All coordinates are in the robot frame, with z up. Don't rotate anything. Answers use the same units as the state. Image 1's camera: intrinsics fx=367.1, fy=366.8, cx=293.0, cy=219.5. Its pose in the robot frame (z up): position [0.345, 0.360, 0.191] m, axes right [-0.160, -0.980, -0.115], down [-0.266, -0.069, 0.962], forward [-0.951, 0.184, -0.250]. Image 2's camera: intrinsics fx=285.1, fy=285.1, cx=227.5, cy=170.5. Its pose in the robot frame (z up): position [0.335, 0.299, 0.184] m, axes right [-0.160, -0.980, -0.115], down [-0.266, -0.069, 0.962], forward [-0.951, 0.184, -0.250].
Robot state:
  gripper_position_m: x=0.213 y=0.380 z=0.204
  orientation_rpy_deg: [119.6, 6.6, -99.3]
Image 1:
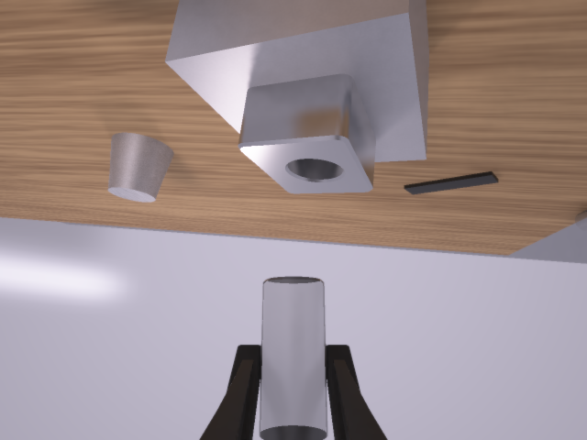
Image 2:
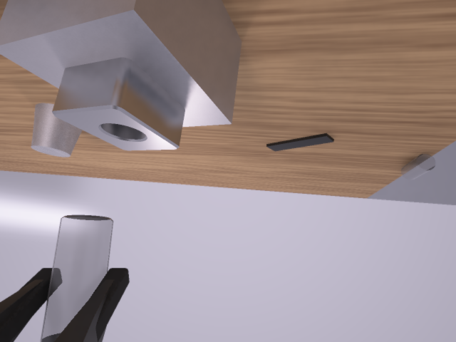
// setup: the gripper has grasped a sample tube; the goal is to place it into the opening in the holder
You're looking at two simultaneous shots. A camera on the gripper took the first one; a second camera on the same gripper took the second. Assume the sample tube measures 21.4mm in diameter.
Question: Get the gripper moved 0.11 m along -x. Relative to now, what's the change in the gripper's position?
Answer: x=-0.110 y=0.000 z=0.000
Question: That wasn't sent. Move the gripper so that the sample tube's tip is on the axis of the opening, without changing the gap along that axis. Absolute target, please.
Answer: x=0.204 y=0.378 z=0.204
